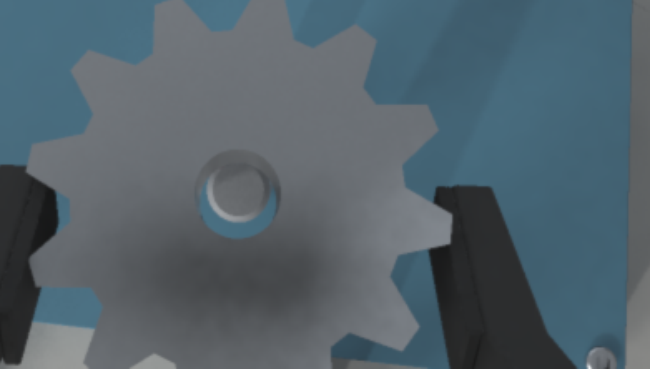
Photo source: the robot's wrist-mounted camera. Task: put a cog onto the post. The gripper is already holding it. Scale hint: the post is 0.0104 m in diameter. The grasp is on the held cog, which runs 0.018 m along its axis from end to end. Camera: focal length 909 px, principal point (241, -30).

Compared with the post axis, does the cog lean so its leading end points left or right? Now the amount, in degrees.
left, 2.7°
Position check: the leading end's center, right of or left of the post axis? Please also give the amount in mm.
right, 0.5 mm
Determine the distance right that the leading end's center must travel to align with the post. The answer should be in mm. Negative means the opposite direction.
-0.5
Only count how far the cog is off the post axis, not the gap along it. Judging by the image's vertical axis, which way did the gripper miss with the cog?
Down
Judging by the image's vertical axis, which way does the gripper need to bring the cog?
Up
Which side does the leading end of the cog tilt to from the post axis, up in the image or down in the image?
down
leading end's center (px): (238, 201)
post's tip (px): (238, 189)
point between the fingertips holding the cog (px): (243, 203)
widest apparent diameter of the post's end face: 53 px
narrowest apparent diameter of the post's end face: 51 px
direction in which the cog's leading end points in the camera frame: [0.00, 0.31, 0.95]
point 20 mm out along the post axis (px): (231, 195)
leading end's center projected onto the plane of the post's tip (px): (241, 198)
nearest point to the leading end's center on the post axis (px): (235, 192)
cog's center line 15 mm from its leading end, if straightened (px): (232, 207)
